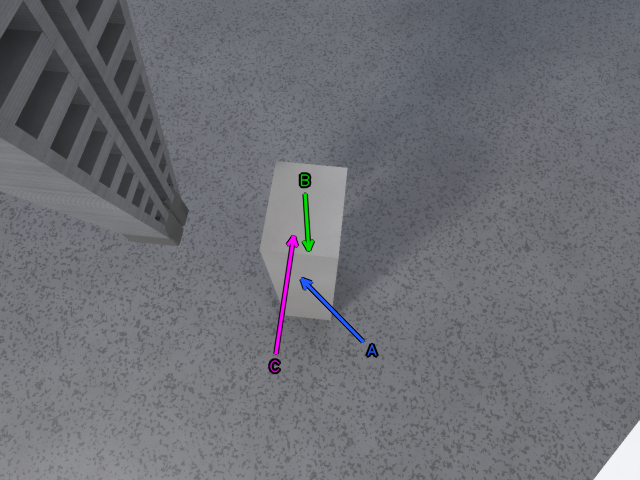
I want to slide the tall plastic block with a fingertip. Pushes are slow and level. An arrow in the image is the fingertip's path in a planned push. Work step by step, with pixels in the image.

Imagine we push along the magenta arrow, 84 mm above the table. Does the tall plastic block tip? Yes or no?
Center of mass: (309, 258)
Path: (276, 353) to (293, 237)
The push is 84 mm up, and the edge of the base is 18 mm past the center of mass.
Tipping takes table friction over about 0.2, and most tables have more.
Answer: Yes
